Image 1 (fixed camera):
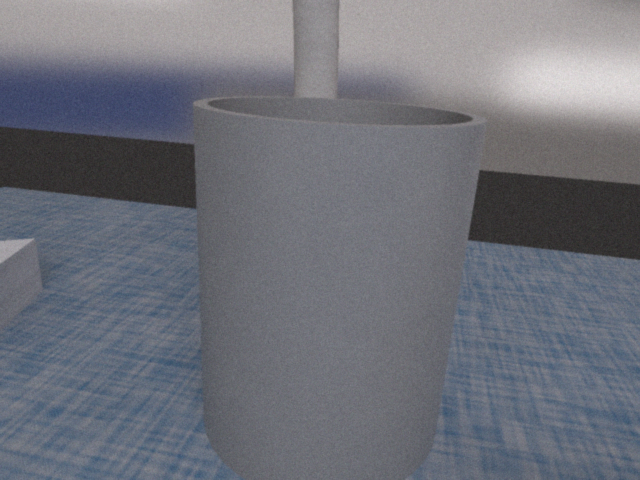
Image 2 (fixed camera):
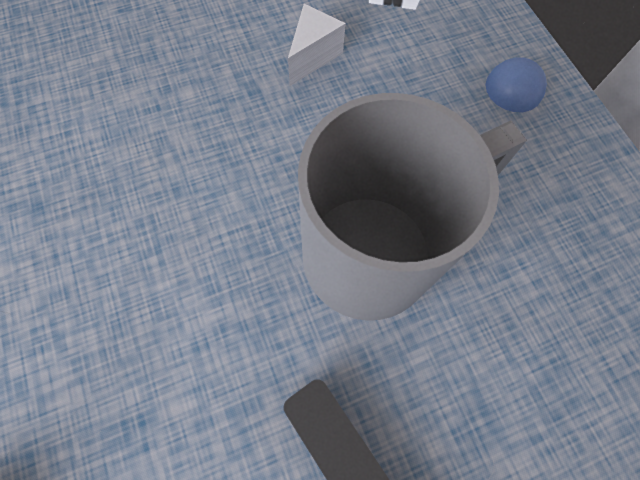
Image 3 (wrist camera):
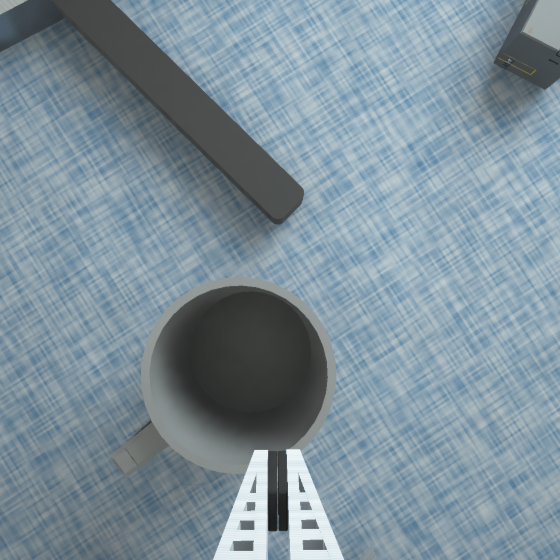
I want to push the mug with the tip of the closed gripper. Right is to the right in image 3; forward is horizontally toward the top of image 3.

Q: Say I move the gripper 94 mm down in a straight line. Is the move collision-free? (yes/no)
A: no
